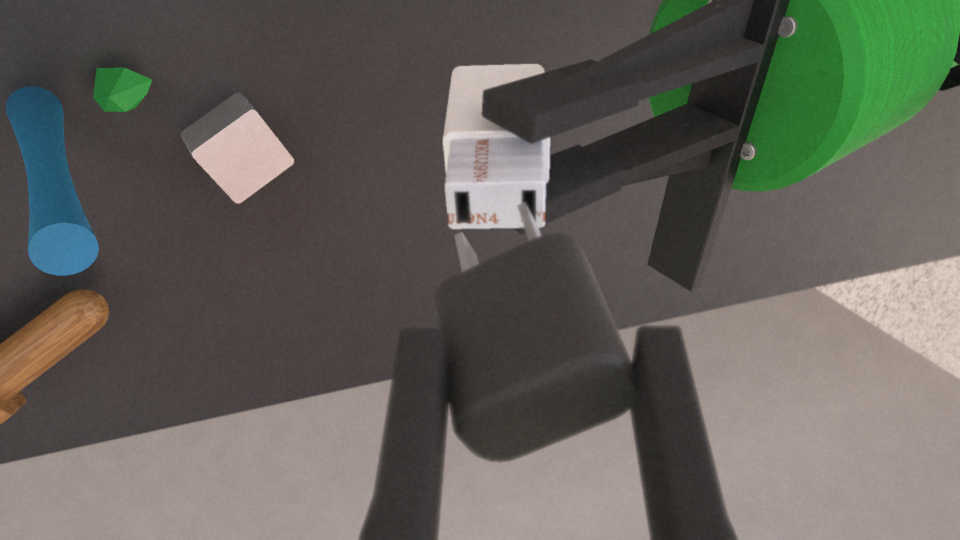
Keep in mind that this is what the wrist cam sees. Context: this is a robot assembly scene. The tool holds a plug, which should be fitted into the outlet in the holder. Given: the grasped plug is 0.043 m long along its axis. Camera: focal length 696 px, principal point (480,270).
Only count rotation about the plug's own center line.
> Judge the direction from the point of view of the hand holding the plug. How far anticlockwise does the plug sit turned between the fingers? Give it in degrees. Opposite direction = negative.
22
